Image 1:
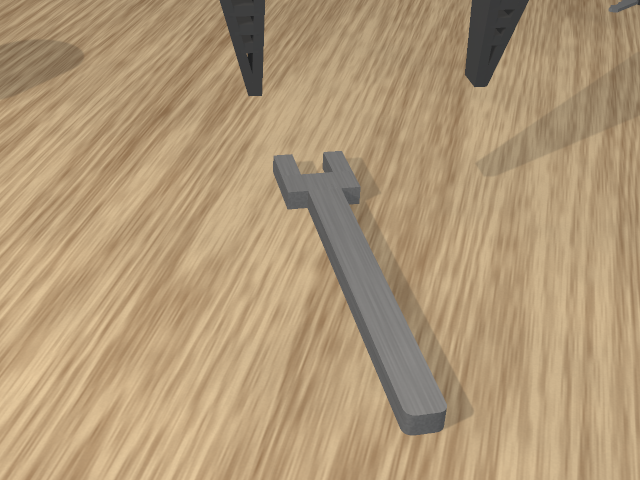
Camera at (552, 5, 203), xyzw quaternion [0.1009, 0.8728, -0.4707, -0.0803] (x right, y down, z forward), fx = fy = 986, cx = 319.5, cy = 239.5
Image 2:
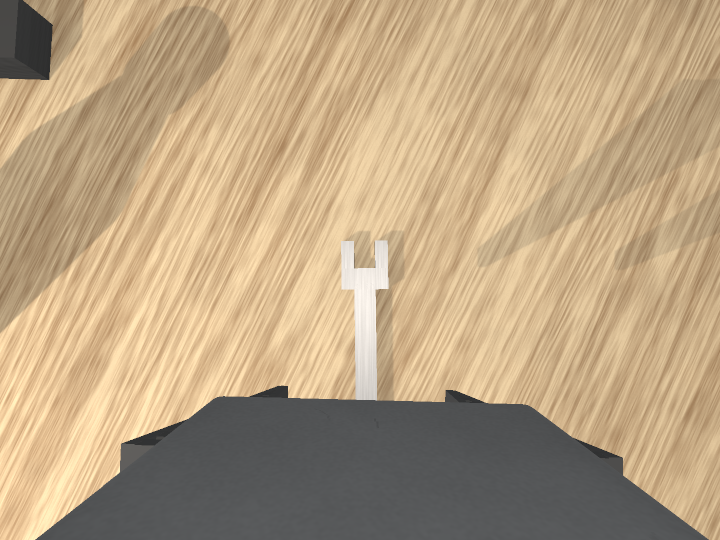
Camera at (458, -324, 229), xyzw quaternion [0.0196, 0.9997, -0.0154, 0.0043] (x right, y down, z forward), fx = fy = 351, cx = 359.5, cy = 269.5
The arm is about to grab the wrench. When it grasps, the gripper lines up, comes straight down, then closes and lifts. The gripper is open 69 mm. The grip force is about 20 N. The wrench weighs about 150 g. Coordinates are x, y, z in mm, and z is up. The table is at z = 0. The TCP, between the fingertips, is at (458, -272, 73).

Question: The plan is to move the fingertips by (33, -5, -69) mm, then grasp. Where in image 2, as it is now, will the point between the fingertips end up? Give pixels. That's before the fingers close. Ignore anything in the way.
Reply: (312, 356)

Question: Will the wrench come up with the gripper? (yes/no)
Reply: no

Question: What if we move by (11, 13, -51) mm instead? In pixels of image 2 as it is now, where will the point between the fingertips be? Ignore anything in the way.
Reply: (347, 393)

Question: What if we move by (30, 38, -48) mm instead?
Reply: (315, 440)
